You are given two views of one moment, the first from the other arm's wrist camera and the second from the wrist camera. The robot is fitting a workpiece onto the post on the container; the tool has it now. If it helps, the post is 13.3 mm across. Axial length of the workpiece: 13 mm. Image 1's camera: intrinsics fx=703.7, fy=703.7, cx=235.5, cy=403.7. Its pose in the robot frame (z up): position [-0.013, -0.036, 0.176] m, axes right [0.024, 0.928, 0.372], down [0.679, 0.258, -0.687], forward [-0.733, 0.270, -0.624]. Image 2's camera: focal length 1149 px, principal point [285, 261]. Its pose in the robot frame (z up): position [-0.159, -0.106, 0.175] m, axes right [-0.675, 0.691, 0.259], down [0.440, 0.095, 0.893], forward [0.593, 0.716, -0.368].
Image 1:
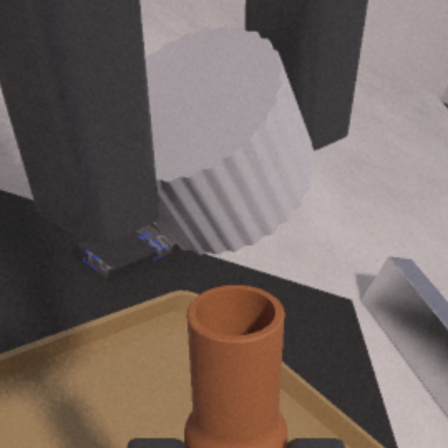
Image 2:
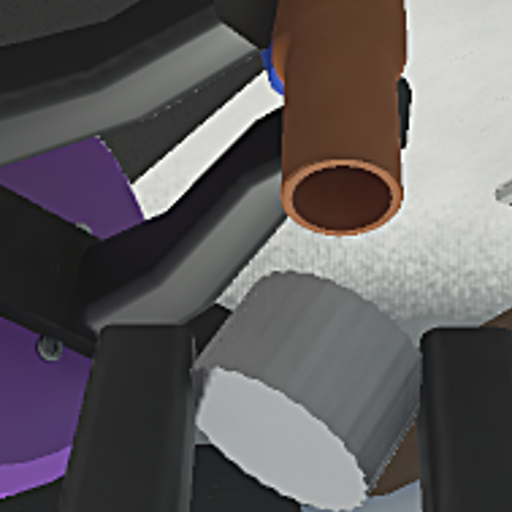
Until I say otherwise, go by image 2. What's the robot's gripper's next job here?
Swing the workpiece's rear end 30.2 deg right, pivoting on its leading end. Shift the workpiece 0.6 mm right. Then guide it straight on.
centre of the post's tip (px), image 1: [235, 311]
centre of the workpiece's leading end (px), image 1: [231, 181]
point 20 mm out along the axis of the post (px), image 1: [235, 170]
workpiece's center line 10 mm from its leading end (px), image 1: [197, 119]
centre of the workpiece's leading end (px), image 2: [338, 343]
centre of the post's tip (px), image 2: [341, 199]
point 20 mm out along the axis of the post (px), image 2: [344, 355]
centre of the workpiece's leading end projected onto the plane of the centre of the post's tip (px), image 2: [336, 199]
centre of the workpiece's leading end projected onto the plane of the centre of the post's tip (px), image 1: [232, 312]
